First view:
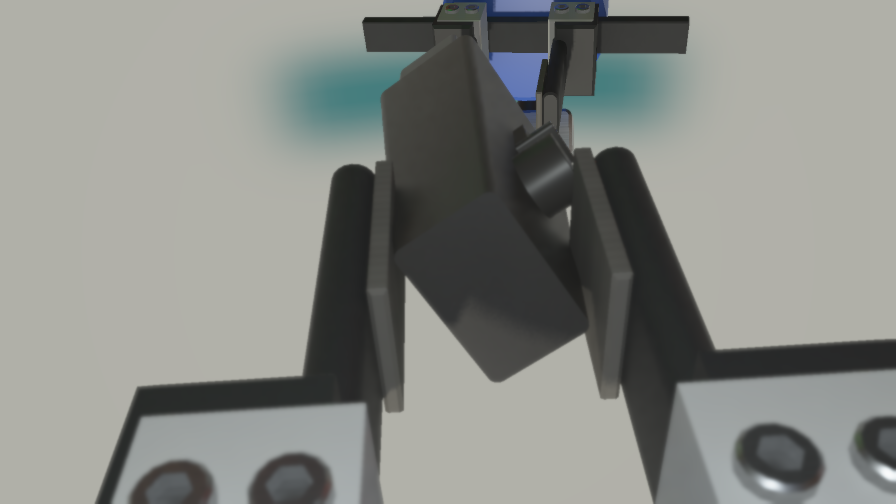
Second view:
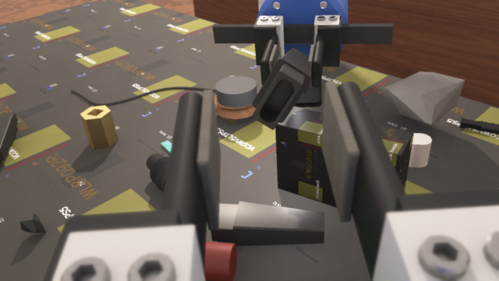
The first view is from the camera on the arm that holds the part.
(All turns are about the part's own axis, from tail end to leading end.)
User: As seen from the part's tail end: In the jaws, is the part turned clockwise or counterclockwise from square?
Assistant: counterclockwise

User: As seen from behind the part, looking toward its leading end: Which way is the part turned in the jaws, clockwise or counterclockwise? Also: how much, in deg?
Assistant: counterclockwise, 31.6°

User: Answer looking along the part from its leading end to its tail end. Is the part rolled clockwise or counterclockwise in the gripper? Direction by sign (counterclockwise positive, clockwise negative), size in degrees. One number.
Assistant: -31.6

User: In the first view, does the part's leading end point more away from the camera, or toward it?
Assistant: away

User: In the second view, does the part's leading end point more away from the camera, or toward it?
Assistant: toward

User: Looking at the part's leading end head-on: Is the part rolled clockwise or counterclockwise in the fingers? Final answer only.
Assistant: clockwise
